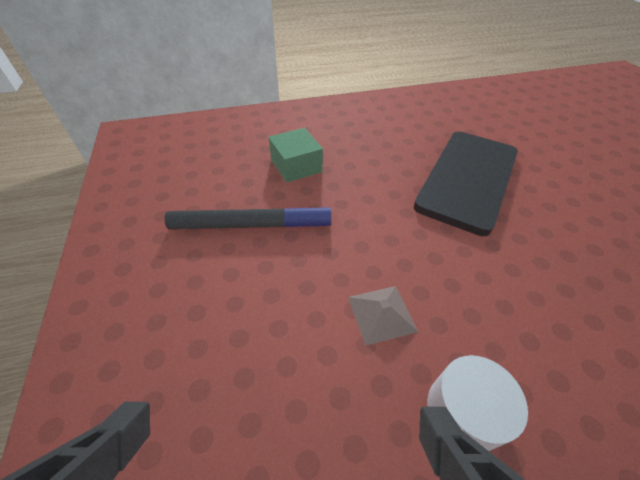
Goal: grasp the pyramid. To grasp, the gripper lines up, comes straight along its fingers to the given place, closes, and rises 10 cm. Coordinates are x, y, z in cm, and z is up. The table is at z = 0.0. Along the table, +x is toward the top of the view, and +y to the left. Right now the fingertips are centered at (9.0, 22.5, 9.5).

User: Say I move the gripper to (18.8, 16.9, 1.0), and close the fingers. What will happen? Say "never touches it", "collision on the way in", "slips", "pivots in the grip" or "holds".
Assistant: slips

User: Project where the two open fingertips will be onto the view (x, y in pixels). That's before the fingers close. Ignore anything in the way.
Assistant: (320, 296) and (441, 298)

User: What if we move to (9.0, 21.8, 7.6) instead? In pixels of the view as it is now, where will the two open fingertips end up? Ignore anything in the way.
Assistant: (189, 430) and (425, 434)

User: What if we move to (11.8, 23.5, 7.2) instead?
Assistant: (168, 358) and (369, 361)

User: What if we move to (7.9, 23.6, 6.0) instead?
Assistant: (144, 474) and (371, 478)

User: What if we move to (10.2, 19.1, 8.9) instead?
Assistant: (261, 386) and (501, 390)

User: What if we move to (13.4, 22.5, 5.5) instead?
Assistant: (210, 341) and (382, 344)
